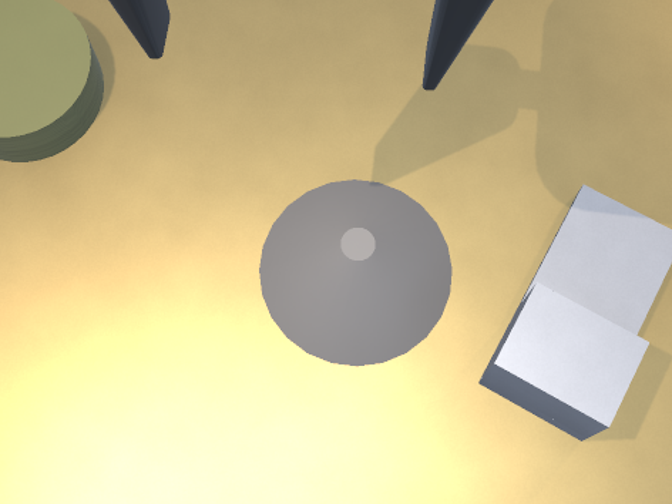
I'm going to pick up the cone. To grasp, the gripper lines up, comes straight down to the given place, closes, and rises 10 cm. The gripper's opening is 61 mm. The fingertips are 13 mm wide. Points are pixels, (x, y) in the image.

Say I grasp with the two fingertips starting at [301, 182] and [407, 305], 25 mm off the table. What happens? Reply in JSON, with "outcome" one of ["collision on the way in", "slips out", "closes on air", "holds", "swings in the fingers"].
{"outcome": "slips out"}
